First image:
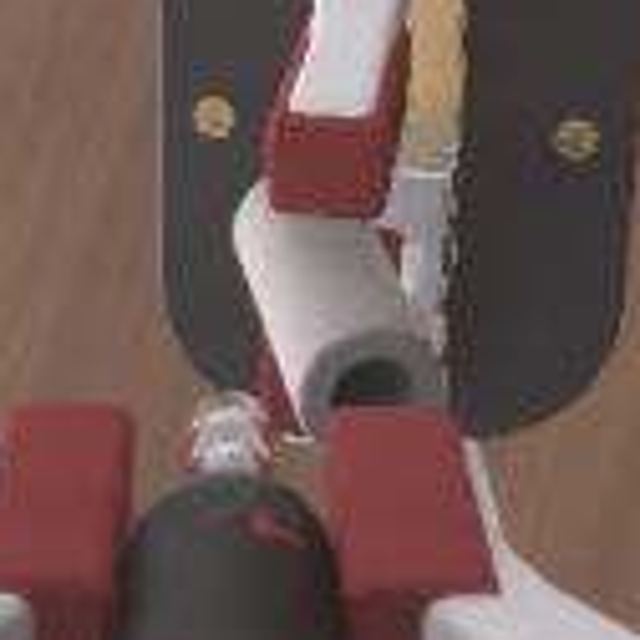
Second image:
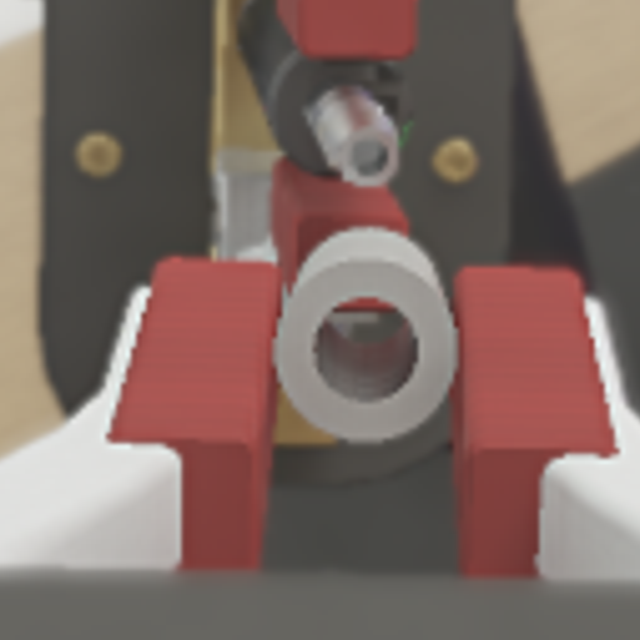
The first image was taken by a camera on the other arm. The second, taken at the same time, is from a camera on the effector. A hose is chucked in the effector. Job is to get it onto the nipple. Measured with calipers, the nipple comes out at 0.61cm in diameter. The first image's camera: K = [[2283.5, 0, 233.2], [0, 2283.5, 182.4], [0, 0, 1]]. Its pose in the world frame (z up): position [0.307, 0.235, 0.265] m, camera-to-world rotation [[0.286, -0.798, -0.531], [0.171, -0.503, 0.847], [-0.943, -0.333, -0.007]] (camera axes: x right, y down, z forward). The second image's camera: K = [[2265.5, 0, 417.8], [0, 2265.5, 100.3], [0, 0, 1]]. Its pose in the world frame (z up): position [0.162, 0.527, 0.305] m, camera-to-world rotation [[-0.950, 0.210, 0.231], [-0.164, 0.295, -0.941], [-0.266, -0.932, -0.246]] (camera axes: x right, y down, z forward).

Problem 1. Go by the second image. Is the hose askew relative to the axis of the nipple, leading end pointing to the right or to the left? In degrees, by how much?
right, 6°

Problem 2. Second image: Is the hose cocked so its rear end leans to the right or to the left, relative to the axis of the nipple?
left

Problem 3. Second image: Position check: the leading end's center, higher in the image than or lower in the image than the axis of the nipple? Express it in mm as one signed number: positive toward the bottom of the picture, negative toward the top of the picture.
10.4

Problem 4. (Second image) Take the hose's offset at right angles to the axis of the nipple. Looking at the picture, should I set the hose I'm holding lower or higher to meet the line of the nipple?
higher

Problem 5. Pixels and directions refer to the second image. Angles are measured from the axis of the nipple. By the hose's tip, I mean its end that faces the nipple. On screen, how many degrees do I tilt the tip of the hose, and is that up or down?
8°, up

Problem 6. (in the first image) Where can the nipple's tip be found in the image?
(230, 421)

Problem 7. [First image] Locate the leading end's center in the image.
(374, 398)

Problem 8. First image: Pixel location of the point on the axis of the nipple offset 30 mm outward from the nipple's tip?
(231, 295)

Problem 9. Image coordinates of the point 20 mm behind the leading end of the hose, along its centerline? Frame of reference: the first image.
(326, 289)

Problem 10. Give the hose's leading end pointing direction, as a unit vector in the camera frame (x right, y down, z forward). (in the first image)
[0.14, 0.35, -0.93]

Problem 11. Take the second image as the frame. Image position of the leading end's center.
(367, 301)

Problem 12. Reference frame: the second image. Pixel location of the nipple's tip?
(368, 157)

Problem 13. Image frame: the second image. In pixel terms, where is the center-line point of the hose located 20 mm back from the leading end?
(366, 328)

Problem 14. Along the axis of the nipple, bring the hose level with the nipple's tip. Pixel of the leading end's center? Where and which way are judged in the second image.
(361, 288)

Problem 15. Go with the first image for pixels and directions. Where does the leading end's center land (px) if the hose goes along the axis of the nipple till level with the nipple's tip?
(377, 420)

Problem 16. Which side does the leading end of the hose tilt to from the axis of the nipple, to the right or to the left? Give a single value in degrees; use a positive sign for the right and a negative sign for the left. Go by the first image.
7

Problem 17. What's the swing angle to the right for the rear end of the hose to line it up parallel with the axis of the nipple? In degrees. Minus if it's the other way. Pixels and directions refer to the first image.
7

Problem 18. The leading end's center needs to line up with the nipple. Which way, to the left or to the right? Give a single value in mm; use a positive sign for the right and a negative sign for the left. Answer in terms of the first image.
-10.4
